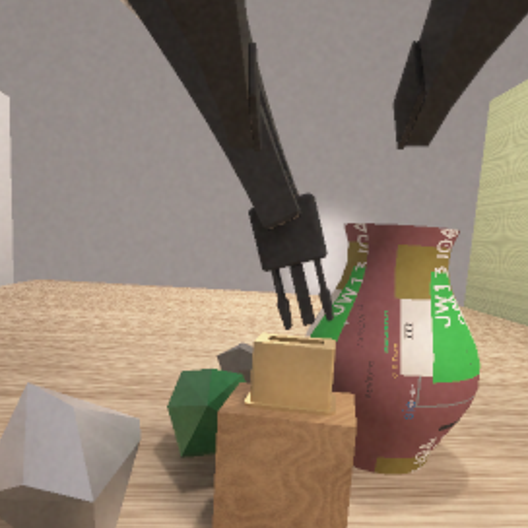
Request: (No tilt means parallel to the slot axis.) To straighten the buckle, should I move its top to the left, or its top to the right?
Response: Top to the right
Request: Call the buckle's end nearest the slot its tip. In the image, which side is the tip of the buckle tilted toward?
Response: Right
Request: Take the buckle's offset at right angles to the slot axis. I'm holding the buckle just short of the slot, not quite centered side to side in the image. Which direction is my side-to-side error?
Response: Rightward.
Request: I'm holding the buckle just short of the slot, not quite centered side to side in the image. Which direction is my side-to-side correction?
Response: Leftward.
